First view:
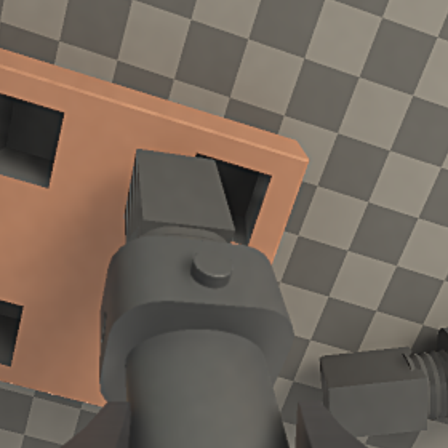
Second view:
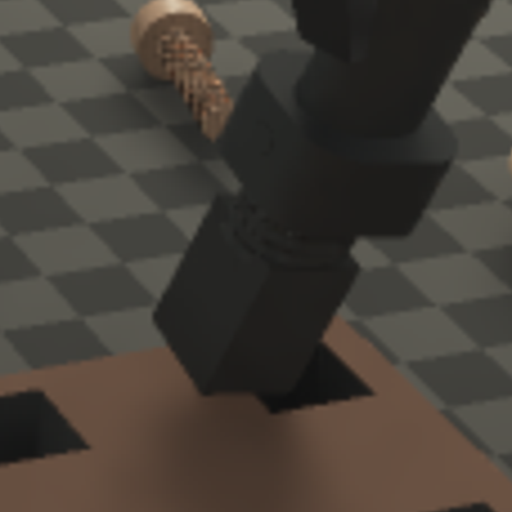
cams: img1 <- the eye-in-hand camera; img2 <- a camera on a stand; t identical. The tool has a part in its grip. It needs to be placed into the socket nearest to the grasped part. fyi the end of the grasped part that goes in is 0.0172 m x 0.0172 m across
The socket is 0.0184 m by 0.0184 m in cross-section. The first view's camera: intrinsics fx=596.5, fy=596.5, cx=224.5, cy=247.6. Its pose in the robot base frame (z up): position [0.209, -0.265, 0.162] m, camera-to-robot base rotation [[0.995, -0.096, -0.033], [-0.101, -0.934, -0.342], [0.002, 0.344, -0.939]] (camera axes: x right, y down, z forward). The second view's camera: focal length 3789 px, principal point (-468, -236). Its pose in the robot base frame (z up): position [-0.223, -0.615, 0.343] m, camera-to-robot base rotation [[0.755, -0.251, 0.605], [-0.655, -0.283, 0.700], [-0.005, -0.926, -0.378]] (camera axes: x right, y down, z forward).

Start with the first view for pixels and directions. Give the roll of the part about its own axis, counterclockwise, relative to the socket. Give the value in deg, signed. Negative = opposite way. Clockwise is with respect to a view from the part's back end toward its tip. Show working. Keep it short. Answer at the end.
Across its tip, its midline runs from (131, 180) to (203, 190)
Matched to the socket, that would run from (132, 178) to (202, 192)
So it's rolled about 4° counterclockwise
Answer: 4

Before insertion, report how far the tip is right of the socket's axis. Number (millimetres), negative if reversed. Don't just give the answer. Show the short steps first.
Tip at (168, 185), socket at (222, 200)
Gap along the axis ≈ 5.2 mm
Pushed straight in, it lands at (170, 180)
Its miss has a component of 52.4 px left
Scale that way ≈ 4.26 px/mm
Offset = 52.4 / 4.26 = 12.3 mm
Answer: -12.3

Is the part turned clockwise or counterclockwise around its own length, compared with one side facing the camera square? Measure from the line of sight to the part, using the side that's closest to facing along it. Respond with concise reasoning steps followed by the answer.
Across its tip, its midline runs from (131, 180) to (203, 190)
Square to the camera, that would run from (132, 191) to (204, 180)
So it's rolled about 19° clockwise
Answer: clockwise

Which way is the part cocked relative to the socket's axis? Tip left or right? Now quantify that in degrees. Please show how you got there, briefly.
Tip at (168, 185)
50 mm back along its center line: (194, 352)
If it were straight, that would be at (138, 269)
The difference has a component of 51.3 px right
At about 6.52 px/mm, that's 51.3 / 6.52 = 7.9 mm
Its back end leans asin(7.9 / 50) = 9° that way, so its tip points left
Answer: 9° left

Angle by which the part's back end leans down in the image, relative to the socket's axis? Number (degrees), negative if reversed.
18

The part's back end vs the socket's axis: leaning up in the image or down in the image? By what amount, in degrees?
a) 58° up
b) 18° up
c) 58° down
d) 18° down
d

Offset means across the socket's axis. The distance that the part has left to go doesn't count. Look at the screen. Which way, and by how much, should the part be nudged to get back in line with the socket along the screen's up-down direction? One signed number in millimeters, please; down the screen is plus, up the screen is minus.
+5.0 mm
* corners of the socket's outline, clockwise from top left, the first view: (196, 152), (272, 175), (248, 246), (175, 225)
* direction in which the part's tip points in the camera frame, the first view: [-0.16, -0.62, 0.77]
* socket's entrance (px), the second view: (295, 375)
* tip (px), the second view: (219, 357)
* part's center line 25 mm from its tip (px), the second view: (283, 239)
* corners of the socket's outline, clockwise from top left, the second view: (216, 356), (319, 337), (376, 394), (271, 414)
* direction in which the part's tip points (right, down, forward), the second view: [-0.30, 0.81, 0.51]
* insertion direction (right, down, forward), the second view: [0.00, 0.93, 0.38]
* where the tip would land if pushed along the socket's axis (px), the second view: (217, 385)
